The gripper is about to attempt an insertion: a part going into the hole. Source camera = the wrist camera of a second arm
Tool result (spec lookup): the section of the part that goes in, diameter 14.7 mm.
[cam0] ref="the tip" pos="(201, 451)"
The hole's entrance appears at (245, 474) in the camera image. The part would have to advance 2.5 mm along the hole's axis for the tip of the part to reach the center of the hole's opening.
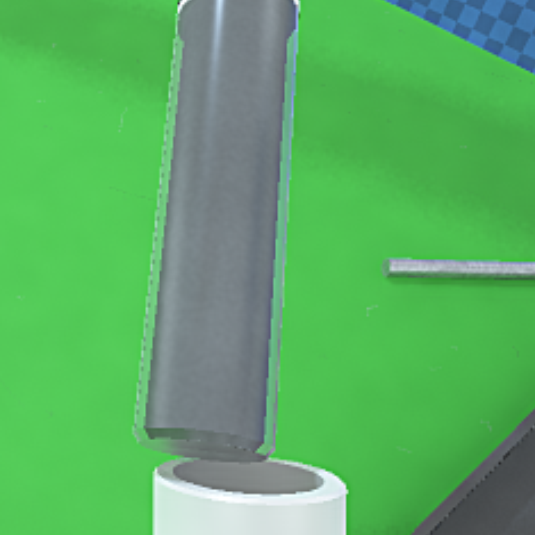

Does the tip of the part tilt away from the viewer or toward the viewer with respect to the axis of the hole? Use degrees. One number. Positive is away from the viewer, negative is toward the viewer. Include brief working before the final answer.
If it were straight, the part would be seen about 78° from end-on
It's seen about 98° from end-on
Its tail end leans 98 - 78 = 20° away from the viewer, so its tip points toward the viewer
Answer: -20
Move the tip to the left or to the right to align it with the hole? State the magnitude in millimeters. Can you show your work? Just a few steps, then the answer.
Tip at (201, 451), hole at (245, 474)
Gap along the axis ≈ 2.5 mm
Pushed straight in, it lands at (201, 474)
Its miss has a component of 44.8 px to the left
Scale that way ≈ 9.82 px/mm
Offset = 44.8 / 9.82 = 4.6 mm
Answer: right, 4.6 mm
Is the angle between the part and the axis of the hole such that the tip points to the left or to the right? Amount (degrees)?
left, 4°
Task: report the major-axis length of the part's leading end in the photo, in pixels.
129 px
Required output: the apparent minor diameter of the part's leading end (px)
18 px
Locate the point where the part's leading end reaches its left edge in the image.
(139, 443)
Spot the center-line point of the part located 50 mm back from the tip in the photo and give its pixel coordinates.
(233, 54)
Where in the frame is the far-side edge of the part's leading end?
(201, 459)
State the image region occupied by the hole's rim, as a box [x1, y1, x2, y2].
[172, 458, 324, 494]
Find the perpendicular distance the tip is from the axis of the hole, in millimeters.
4.7 mm
